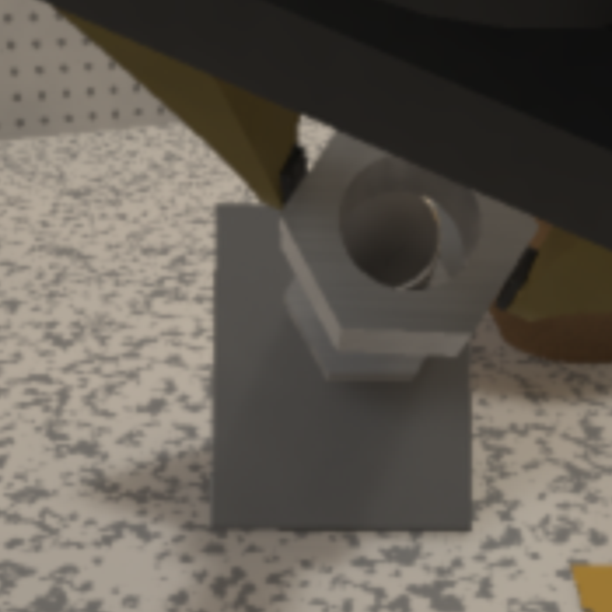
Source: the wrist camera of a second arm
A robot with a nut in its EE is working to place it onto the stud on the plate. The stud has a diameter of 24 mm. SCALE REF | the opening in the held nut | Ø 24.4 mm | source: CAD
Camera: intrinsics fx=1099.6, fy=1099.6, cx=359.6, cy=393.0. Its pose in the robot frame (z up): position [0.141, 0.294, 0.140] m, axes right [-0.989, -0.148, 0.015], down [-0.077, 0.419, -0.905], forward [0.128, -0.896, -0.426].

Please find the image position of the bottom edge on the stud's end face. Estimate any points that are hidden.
[383, 288]
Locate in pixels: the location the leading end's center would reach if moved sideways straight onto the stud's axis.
[385, 222]
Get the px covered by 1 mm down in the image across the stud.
5.0
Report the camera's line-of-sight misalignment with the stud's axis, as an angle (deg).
15
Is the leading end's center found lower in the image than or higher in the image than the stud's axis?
lower
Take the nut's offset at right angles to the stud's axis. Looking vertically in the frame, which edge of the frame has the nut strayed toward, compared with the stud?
The bottom edge
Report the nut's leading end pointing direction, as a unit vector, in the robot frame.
[0.17, -0.81, -0.56]
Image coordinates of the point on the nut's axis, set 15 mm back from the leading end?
[407, 230]
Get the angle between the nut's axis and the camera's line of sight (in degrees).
17
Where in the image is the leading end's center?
[399, 253]
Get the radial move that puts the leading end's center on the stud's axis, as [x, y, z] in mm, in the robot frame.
[3.1, -2.7, 5.1]
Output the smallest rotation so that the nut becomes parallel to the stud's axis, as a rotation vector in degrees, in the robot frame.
[-2, 0, -1]
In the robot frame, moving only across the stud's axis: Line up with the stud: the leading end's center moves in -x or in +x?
+x
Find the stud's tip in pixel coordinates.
[383, 234]
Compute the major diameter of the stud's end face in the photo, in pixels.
110
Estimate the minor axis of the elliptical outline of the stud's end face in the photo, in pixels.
107
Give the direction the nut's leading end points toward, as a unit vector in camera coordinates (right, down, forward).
[-0.05, 0.15, 0.99]
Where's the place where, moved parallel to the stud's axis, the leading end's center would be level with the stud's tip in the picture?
[396, 264]
